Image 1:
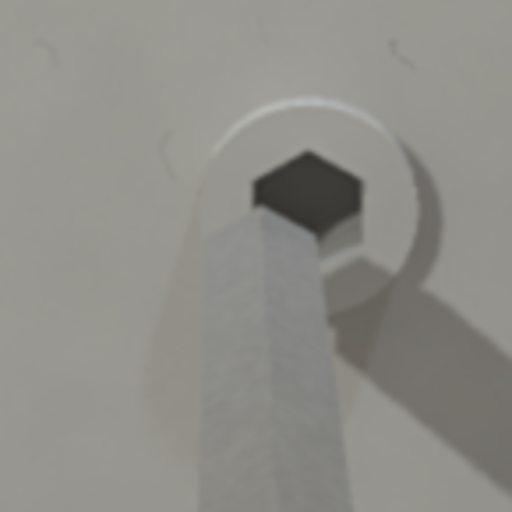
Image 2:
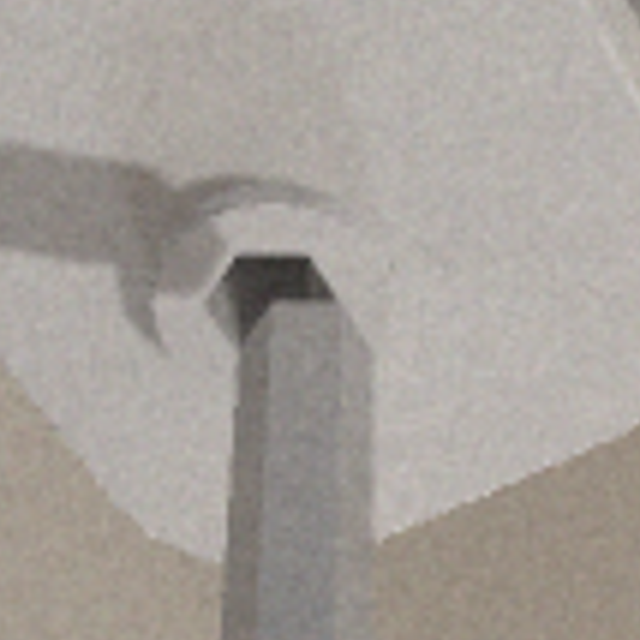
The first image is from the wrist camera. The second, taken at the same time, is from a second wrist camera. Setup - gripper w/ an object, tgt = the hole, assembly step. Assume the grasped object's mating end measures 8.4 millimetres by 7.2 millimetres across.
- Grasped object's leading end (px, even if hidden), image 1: [261, 264]
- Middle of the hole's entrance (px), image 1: [308, 212]
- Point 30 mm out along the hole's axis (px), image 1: [311, 356]
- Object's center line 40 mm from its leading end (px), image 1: [273, 503]
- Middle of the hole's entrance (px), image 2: [272, 305]
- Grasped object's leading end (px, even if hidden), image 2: [306, 346]
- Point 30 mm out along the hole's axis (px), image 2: [269, 613]
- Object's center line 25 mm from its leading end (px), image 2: [297, 619]
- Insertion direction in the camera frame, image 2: [0.00, -0.69, 0.73]
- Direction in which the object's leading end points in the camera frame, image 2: [0.03, -0.70, 0.71]
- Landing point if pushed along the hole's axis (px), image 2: [306, 270]
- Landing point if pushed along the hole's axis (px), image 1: [262, 229]
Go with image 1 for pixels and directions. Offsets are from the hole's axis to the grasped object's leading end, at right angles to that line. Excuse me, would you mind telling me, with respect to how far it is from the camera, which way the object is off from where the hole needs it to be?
Too far from the camera
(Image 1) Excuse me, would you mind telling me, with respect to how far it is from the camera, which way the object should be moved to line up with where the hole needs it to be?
Nearer the camera
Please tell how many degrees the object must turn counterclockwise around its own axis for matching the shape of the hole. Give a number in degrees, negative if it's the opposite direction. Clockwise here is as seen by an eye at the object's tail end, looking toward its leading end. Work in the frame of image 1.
0
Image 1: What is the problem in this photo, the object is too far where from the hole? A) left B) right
A
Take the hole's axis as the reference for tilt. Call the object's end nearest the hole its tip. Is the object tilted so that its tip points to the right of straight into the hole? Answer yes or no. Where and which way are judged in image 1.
no
